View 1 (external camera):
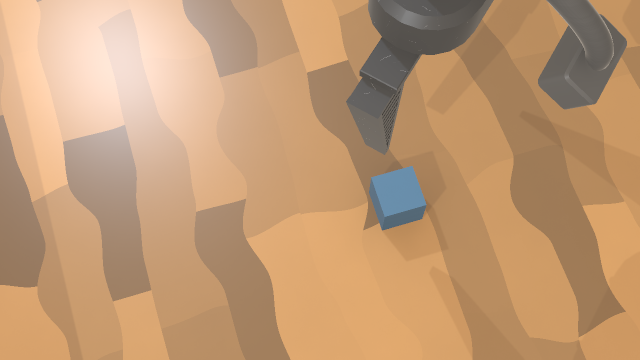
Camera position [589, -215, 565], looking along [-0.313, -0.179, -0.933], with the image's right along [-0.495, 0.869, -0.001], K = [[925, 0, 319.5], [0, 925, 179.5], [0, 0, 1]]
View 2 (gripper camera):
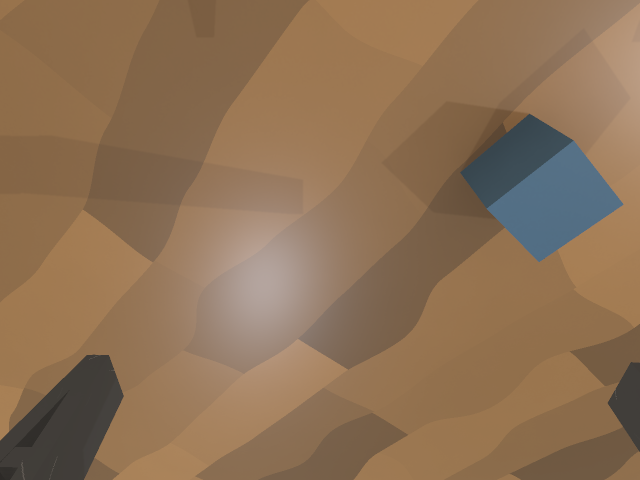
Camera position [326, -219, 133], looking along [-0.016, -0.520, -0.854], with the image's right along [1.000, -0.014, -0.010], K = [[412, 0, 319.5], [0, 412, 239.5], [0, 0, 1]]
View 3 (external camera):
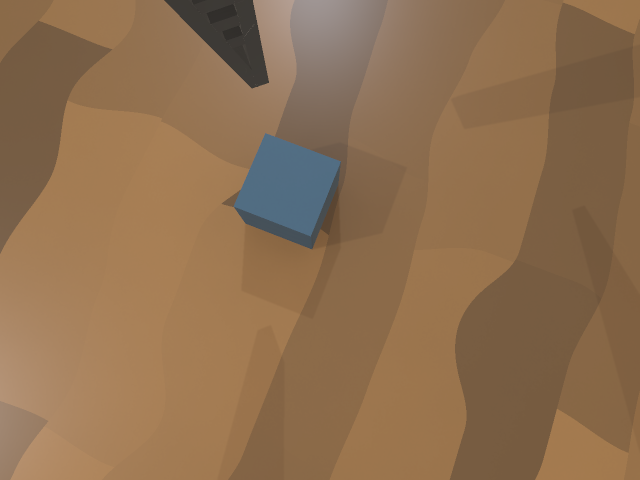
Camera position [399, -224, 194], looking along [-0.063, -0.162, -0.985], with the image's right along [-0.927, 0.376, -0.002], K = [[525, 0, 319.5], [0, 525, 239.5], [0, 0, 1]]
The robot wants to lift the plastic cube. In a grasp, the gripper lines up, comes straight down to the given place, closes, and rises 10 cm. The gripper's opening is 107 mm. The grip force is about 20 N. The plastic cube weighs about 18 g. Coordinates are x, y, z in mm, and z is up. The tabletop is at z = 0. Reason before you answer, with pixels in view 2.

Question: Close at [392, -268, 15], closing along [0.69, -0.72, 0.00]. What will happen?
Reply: Open fingertips: [439, 35] and [621, 276]
Their height above the table: 15 mm
Way in: clear.
The fingers overlap it by 12 mm from their tips.
Width at the pads: 27 mm
Once gripped, the pads press on it head-on.
Weight: about 18 g
Center of mass: [534, 187], 4 mm horizontally from the middle of where it's gripped
The pads can hold that.
Answer: It's held firmly, and lifts cleanly.
